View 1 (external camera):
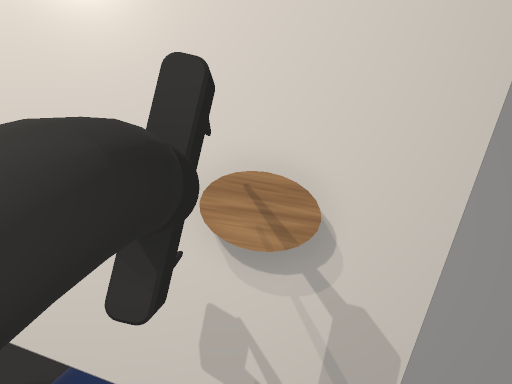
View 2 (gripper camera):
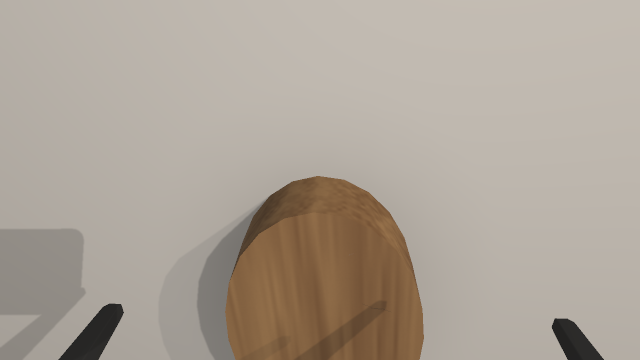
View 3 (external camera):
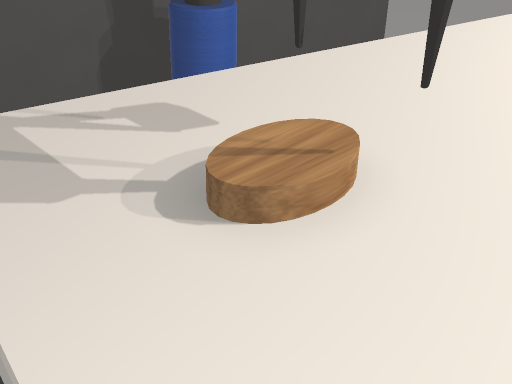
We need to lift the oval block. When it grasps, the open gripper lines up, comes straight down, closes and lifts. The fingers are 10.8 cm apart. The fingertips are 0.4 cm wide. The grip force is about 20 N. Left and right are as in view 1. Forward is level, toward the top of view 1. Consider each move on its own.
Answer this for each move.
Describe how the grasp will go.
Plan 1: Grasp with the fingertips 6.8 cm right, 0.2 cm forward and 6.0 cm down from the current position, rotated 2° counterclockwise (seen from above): A finger hits the oval block on the way in.
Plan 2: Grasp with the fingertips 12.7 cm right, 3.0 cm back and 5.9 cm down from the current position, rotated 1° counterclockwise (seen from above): The fingers miss it, and close on air.
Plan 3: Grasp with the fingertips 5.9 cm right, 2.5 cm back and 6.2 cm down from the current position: It's held firmly, and lifts cleanly.
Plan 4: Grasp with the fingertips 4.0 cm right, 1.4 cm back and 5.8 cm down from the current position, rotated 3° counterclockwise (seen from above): It's held firmly, and lifts cleanly.
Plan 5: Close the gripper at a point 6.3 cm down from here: It slips out as the fingers close.
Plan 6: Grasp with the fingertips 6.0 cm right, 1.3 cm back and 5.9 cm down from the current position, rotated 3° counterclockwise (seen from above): It's held firmly, and lifts cleanly.
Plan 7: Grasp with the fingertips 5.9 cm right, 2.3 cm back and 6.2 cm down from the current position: It's held firmly, and lifts cleanly.
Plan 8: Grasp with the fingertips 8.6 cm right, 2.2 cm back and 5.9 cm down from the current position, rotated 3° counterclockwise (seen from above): It's held firmly, and lifts cleanly.
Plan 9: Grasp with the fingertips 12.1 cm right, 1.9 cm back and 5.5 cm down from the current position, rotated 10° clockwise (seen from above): A finger catches its edge, and pushes it aside.
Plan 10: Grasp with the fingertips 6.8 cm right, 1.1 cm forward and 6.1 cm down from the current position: A finger hits the oval block on the way in.
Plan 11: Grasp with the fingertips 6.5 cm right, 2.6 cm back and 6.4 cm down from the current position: It's held firmly, and lifts cleanly.
